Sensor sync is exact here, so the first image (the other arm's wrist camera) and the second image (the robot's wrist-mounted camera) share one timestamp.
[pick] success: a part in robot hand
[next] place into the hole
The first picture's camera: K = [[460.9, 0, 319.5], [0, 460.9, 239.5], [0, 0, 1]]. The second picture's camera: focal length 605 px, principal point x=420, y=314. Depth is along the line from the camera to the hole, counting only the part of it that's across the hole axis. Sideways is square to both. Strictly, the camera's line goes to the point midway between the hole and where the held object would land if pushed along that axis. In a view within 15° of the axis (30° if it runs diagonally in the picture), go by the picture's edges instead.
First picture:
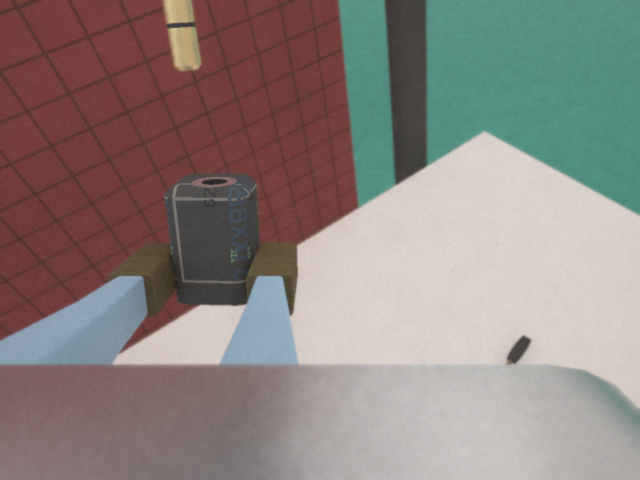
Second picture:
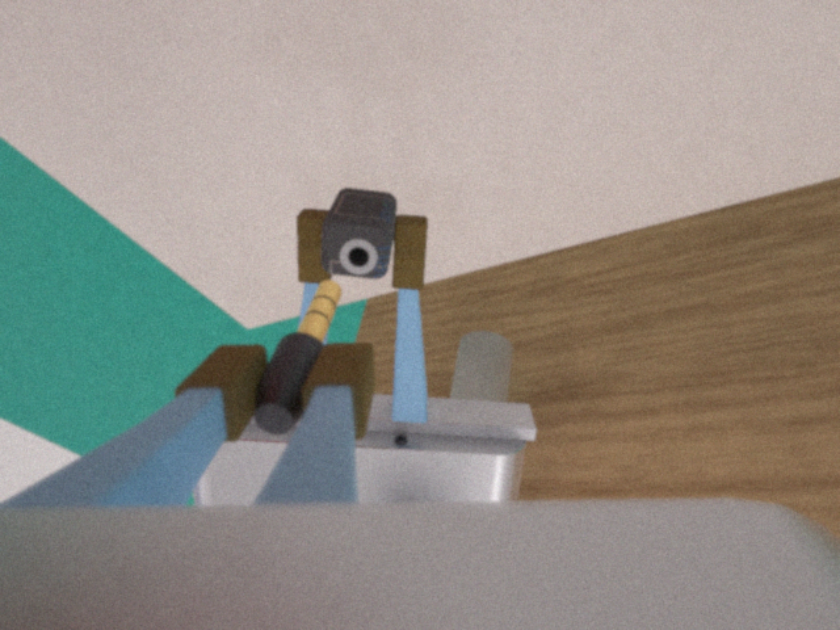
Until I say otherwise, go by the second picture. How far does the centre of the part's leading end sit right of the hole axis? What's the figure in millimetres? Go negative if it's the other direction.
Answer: -4

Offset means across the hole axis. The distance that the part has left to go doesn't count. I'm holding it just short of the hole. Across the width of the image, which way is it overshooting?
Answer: To the left.

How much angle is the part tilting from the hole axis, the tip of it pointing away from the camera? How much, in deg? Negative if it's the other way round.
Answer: -5

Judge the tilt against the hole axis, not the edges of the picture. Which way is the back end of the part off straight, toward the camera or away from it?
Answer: Away from the camera, by 5°.

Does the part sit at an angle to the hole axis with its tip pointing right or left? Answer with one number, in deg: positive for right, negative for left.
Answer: +2

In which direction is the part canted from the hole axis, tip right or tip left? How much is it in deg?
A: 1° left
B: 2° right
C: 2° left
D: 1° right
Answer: B
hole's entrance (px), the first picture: x=214, y=181
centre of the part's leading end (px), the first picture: x=188, y=69
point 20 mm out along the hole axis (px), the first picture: x=207, y=100
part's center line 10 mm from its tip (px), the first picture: x=180, y=22
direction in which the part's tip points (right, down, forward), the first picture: [0.06, 0.91, 0.42]
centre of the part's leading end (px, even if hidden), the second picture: x=330, y=289
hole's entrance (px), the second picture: x=358, y=257
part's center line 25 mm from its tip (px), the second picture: x=307, y=341
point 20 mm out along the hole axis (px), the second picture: x=350, y=283
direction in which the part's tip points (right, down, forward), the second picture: [0.08, -0.52, 0.85]
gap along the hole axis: 27 mm
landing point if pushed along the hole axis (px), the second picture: x=344, y=252
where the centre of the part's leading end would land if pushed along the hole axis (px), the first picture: x=199, y=180

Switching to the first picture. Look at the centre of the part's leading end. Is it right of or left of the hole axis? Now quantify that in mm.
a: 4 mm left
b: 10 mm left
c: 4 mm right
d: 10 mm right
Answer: a

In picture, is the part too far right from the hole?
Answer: No
